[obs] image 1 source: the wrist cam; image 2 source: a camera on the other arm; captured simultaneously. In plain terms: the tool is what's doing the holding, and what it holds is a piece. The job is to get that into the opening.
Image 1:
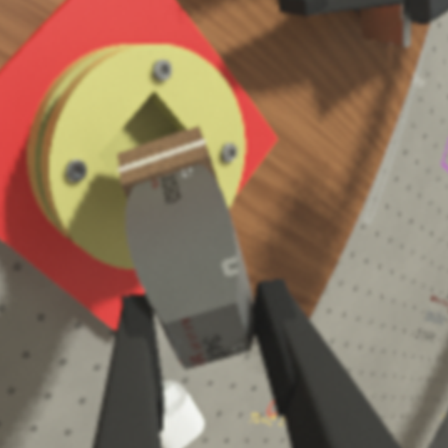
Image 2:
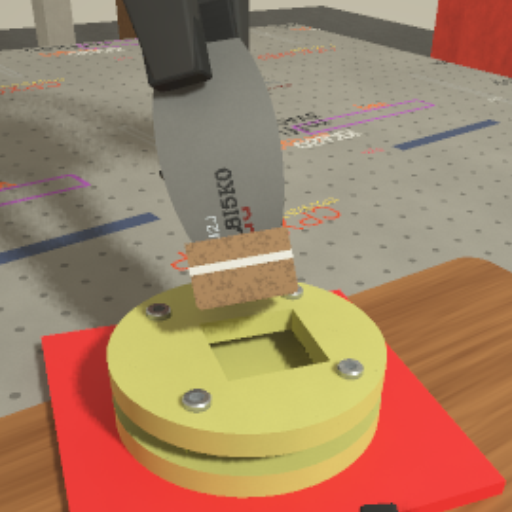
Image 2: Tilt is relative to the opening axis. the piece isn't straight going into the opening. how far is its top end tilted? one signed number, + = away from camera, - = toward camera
+30°

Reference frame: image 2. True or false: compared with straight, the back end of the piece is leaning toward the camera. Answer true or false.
false

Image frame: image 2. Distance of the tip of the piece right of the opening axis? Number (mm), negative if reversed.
-3.1

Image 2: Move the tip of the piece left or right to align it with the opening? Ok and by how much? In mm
right, 3.1 mm
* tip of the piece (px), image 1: (169, 170)

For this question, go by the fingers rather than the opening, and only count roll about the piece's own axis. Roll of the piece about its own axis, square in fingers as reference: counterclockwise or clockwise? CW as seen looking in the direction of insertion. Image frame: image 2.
counterclockwise
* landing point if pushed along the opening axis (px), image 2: (250, 336)

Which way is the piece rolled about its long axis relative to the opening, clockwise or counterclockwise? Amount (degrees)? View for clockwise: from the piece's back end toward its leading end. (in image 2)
clockwise, 18 degrees

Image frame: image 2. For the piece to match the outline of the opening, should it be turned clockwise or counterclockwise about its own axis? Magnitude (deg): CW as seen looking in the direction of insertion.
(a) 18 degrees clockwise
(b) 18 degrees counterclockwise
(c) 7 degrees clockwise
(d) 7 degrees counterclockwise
b
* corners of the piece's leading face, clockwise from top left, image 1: (119, 152), (197, 126), (216, 187), (144, 211)
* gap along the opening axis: 10.7 mm
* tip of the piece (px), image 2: (250, 301)
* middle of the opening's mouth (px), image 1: (153, 151)

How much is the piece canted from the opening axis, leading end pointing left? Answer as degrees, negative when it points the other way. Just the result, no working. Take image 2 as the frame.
-11
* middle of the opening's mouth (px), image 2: (262, 341)
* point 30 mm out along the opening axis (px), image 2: (264, 235)

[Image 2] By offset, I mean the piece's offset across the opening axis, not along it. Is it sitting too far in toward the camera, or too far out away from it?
Too far out away from it

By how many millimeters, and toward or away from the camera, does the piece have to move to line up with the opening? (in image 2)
2.4 mm toward the camera.
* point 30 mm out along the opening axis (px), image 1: (212, 169)
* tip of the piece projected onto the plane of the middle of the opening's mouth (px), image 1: (150, 164)
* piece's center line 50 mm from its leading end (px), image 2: (212, 99)
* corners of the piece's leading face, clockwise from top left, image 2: (200, 310), (296, 292), (295, 293), (210, 308)
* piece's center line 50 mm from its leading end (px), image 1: (201, 300)
